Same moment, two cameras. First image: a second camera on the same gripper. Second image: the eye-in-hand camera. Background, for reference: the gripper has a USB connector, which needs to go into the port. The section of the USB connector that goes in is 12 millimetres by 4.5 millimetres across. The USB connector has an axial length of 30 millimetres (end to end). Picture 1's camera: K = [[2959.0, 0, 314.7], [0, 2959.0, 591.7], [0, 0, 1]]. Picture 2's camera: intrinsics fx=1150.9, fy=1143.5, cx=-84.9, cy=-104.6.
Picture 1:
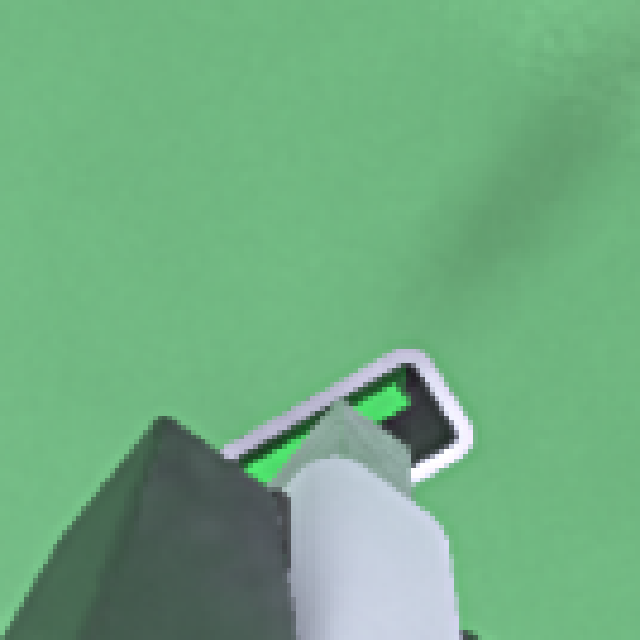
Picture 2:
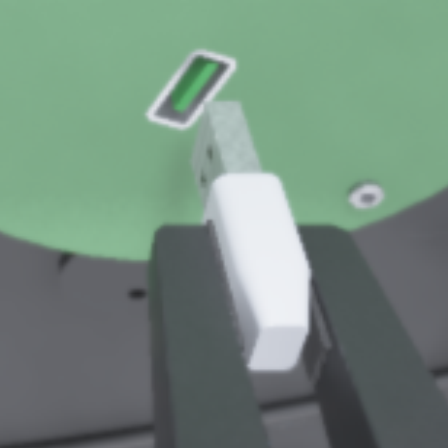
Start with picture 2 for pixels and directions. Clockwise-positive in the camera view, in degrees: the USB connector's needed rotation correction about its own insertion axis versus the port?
21.2°

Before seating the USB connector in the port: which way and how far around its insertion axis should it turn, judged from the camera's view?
clockwise 21.2°

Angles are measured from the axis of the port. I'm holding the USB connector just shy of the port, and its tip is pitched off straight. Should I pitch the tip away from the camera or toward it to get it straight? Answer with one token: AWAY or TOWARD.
AWAY

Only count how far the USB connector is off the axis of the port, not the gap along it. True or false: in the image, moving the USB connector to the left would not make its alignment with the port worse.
True
